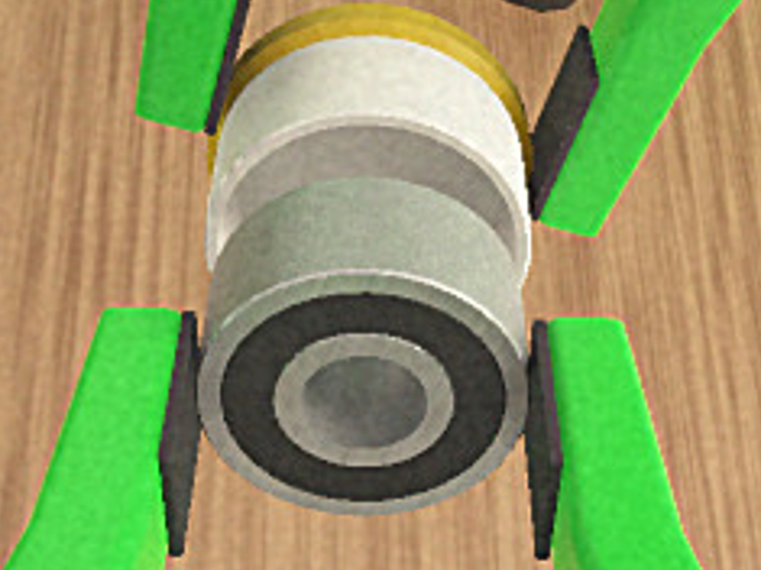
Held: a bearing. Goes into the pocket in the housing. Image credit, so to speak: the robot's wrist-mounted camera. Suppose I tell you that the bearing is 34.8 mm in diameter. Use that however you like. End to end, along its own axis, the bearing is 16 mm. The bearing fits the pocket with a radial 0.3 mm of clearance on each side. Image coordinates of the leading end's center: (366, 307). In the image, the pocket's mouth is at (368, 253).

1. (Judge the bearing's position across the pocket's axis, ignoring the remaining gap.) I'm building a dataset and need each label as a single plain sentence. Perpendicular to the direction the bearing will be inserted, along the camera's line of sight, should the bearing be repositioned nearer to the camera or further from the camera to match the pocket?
It should be repositioned further from the camera.
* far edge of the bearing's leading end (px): (363, 419)
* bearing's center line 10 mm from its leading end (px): (365, 366)
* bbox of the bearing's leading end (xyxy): [209, 177, 520, 419]
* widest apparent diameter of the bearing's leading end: 311 px
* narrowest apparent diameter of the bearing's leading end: 241 px
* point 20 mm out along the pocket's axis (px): (366, 364)
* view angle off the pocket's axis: 37°
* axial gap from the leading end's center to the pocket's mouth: 11.9 mm
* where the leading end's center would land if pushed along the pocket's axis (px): (367, 243)
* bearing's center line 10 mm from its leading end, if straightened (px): (365, 366)
